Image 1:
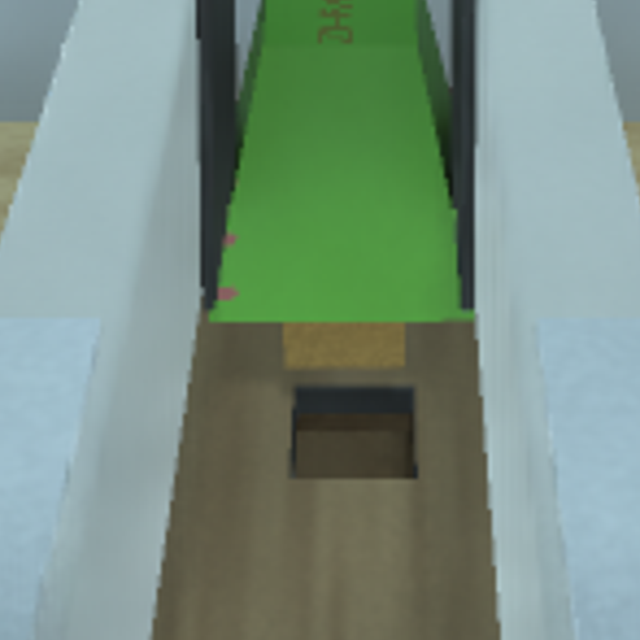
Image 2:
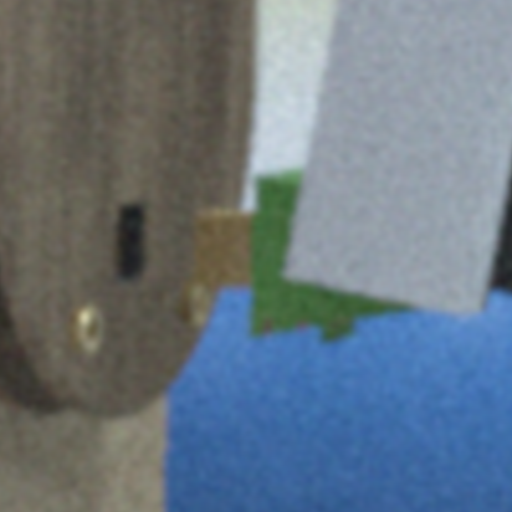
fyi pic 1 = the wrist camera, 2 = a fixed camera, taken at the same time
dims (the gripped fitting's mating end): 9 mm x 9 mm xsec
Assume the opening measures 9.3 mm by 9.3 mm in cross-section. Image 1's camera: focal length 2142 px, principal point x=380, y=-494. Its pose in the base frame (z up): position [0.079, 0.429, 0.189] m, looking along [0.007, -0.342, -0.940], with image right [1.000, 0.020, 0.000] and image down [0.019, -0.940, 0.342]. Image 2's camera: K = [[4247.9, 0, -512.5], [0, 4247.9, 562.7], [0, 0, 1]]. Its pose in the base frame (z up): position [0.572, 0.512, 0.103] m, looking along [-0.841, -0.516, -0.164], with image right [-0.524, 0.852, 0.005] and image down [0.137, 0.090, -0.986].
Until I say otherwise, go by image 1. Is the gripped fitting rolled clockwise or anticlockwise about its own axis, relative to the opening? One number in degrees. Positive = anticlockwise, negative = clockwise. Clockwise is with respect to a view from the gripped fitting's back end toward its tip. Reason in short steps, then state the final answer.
Across its tip, its midline runs from x=290, y=328 to x=401, y=327
Matched to the opening, that would run from x=290, y=328 to x=401, y=327
So it's rolled about 0°
Answer: 0
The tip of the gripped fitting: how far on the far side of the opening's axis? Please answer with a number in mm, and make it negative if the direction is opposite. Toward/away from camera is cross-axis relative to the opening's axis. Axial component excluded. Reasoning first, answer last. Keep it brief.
Image 1: tip at x=345, y=327, opening at x=353, y=430
Image 2: tip at x=206, y=248, opening at x=130, y=241
Let g be the gap along the axis, d the offset away from image 1's camera, and s the offset to the right in image 1
s ≈ -0.6 mm
In image 1 it looks 7.3 mm out along the axis: 0.73 g + 0.69 d = 7.3
In image 2 it looks 0.3 mm across the axis (down is positive): 0.99 d + 0.11 s = 0.3
Solving: g = 9.7 mm, d = 0.4 mm
Answer: 0.4
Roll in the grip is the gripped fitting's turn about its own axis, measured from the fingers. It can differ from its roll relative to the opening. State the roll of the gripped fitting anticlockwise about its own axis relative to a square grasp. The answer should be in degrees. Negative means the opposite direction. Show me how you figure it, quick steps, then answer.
Across its tip, its midline runs from x=290, y=328 to x=401, y=327
Square in the fingers, that would run from x=290, y=328 to x=401, y=327
So it's rolled about 0°
Answer: 0
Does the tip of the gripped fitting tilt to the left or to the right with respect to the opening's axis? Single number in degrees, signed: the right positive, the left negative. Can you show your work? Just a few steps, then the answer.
Tip at x=345, y=327
20 mm back along its center line: x=342, y=110
If it were straight, that would be at x=344, y=109
The difference has a component of 1.5 px to the left
At about 13.52 px/mm, that's 1.5 / 13.52 = 0.1 mm
Its back end leans asin(0.1 / 20) = 0° that way
Answer: 0
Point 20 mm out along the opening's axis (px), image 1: x=352, y=220
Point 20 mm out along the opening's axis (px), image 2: x=284, y=249
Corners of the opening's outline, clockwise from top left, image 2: x=117, y=207, x=145, y=202, x=143, y=275, x=115, y=282
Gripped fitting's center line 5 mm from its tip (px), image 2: x=244, y=249
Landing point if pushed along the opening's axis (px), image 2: x=132, y=244
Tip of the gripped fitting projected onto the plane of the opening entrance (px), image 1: x=346, y=427
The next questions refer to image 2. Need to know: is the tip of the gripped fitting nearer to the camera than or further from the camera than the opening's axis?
Further
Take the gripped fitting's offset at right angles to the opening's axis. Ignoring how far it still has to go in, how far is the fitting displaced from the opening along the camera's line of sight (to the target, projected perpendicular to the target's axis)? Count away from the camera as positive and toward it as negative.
+0.6 mm
